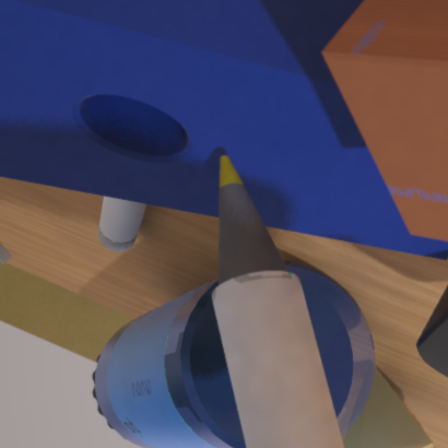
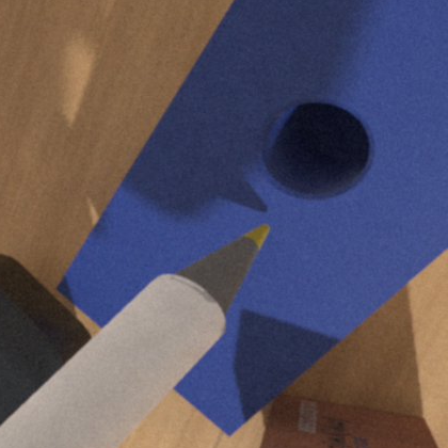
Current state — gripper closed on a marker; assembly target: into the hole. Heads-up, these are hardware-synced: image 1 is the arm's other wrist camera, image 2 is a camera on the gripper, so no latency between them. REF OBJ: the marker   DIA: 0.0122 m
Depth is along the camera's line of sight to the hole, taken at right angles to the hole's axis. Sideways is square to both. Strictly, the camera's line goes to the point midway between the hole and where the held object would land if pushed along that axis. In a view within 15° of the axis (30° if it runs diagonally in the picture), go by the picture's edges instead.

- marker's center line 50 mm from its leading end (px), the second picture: [64, 430]
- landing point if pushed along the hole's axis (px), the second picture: [271, 221]
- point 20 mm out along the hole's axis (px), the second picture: [267, 186]
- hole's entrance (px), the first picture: [134, 131]

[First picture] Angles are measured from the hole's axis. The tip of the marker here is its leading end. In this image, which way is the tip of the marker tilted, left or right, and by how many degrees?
Left, 20 degrees
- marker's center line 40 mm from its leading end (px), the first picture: [285, 405]
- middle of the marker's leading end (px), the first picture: [224, 157]
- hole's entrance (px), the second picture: [311, 150]
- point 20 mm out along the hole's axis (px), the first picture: [101, 248]
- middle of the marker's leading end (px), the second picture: [266, 226]
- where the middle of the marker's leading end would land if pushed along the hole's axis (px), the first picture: [227, 142]

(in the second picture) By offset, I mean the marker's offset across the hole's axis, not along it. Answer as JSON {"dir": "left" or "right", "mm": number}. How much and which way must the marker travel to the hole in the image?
{"dir": "right", "mm": 2.4}
